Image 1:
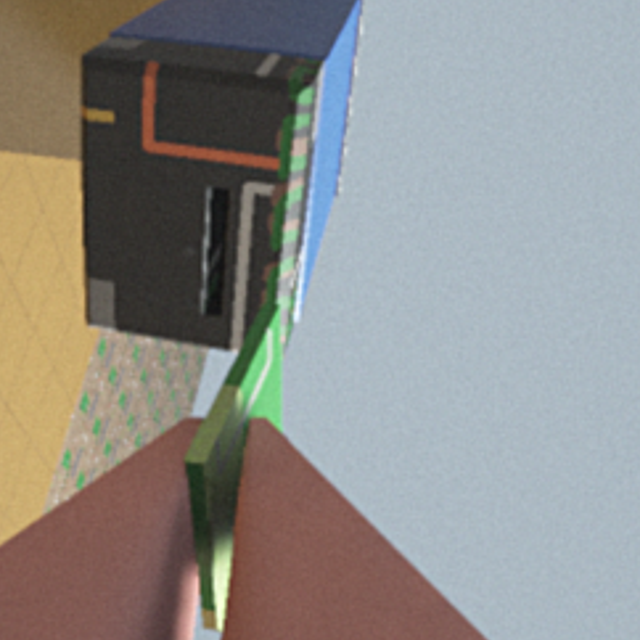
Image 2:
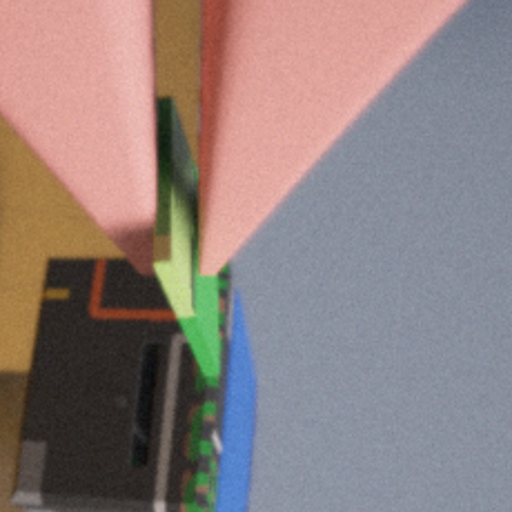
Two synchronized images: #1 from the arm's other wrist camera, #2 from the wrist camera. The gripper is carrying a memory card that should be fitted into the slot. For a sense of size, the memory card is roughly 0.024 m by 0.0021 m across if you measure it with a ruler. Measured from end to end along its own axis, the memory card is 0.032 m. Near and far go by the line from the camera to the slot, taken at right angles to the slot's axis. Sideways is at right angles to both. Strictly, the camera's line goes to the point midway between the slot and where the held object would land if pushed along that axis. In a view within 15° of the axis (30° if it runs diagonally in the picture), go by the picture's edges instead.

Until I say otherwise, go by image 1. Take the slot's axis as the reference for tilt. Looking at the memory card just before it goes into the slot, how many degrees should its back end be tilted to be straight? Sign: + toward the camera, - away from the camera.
-2°
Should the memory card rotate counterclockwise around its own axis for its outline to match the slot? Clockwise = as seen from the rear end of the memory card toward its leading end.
no
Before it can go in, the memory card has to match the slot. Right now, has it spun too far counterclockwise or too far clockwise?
counterclockwise
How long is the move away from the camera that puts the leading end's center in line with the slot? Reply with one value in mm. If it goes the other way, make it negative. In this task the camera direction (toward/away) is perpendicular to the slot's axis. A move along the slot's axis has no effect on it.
8.5
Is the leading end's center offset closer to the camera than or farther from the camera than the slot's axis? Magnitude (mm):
closer, 8.5 mm
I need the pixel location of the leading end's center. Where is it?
(274, 385)
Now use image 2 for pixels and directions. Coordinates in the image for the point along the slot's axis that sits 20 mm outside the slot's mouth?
(122, 367)
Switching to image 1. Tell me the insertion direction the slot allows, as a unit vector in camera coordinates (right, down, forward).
[0.15, -0.52, 0.84]
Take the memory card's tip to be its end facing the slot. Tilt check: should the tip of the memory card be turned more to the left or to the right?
left
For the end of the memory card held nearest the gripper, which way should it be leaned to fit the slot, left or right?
right
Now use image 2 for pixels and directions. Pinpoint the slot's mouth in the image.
(145, 402)
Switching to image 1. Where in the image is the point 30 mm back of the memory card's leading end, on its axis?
(208, 541)
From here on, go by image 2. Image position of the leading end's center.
(210, 300)
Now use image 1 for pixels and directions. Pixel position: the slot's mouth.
(215, 254)
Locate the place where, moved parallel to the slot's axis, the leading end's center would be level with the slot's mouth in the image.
(315, 248)
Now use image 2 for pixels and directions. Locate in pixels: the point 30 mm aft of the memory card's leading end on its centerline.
(167, 183)
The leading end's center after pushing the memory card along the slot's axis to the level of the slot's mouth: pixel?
(234, 386)
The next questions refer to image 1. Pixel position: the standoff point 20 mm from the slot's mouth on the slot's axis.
(185, 313)
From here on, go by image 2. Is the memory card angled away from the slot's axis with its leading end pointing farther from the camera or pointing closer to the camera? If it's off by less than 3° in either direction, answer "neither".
closer
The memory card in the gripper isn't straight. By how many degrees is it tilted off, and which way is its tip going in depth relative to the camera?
4°, tip toward the camera
